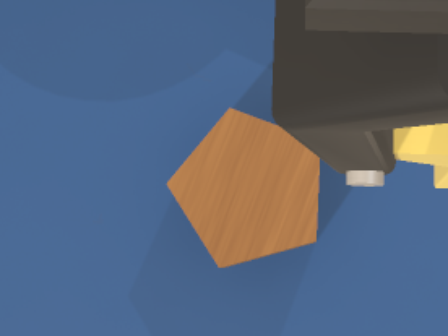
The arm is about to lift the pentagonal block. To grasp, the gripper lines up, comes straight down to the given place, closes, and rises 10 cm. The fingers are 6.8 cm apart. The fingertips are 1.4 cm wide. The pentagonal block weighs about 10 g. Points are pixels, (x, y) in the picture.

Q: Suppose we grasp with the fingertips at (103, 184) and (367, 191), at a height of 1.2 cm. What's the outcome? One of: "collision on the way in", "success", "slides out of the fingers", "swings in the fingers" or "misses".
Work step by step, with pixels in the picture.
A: Way in: clear.
The fingers overlap it by 0.4 cm from their tips.
Width at the pads: 3.8 cm
Once gripped, the pads press on it head-on.
Weight: about 10 g
Center of mass: (252, 190), 0.1 cm horizontally from the middle of where it's gripped
The pads can hold that.
Answer: success
